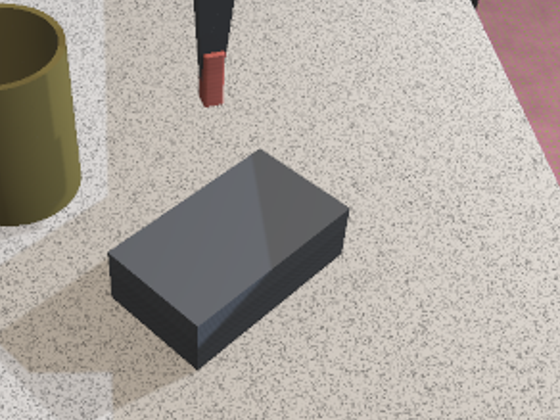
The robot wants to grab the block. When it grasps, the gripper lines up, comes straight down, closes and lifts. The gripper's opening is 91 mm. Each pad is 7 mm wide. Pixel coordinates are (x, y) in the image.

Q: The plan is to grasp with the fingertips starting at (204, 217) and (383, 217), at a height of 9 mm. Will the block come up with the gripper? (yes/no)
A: no
